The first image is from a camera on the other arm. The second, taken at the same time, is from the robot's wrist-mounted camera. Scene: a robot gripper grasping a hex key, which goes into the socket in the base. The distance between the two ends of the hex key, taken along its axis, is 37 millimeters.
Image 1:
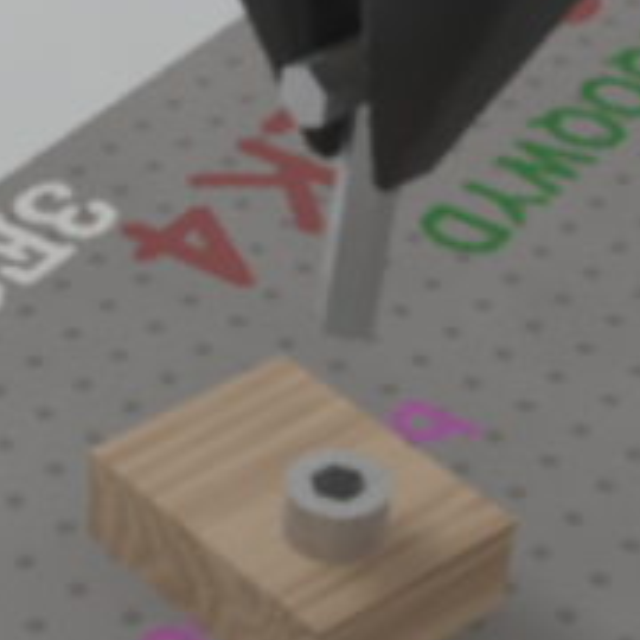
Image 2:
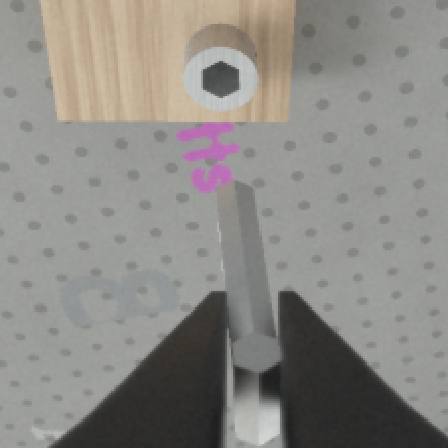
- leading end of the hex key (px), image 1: (343, 325)
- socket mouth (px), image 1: (338, 482)
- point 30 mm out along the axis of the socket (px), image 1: (361, 268)
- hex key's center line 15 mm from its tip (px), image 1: (362, 212)
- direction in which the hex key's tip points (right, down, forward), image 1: [-0.05, 0.69, 0.72]
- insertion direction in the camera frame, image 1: [-0.01, 0.73, 0.69]
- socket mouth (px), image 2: (221, 79)
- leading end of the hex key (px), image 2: (234, 195)
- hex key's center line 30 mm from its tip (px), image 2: (253, 347)
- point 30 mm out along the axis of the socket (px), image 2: (222, 197)
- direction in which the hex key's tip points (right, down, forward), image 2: [-0.12, -0.70, 0.70]
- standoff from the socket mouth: 25.2 mm
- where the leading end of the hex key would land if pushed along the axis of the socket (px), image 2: (231, 98)
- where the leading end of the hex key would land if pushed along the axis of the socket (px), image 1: (325, 503)
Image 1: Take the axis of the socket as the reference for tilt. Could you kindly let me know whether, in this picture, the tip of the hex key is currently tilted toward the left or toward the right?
The tip is tilted toward the left.
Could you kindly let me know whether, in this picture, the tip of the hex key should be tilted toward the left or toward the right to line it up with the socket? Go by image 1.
The tip should be tilted toward the right.
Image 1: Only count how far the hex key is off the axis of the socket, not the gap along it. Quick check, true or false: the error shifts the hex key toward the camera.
True
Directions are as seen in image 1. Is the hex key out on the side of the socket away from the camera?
No
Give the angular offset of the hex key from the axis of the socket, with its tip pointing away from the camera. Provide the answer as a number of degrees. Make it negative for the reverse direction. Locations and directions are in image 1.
3
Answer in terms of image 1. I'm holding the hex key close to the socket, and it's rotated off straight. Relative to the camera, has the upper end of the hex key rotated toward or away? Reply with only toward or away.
toward
